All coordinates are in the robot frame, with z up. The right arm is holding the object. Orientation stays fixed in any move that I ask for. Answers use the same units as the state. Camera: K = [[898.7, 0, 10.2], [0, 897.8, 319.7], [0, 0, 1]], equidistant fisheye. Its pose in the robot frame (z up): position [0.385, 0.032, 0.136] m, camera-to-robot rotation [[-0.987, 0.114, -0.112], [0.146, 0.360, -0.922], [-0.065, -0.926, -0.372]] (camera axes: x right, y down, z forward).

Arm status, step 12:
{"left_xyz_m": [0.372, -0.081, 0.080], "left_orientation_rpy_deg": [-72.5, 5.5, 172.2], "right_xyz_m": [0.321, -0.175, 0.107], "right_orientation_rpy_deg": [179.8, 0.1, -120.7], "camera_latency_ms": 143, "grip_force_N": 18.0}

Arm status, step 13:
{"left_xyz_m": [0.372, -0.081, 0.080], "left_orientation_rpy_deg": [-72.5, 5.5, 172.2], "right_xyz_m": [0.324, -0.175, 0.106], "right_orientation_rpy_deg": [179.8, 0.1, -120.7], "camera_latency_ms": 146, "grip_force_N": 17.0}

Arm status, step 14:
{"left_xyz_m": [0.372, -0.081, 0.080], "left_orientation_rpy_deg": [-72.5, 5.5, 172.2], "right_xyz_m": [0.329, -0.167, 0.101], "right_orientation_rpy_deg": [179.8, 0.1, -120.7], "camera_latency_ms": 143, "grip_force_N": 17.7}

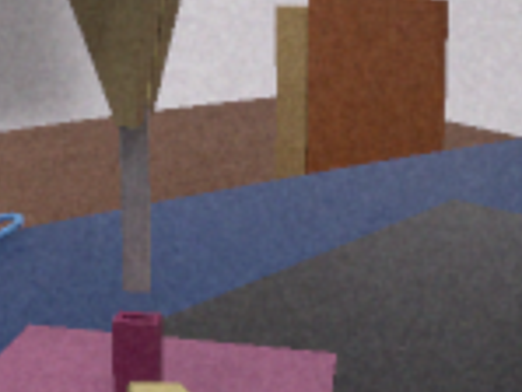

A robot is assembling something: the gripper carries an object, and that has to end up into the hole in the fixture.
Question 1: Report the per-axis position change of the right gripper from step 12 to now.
[0.008, 0.008, -0.006]
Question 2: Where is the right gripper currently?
[0.329, -0.167, 0.101]
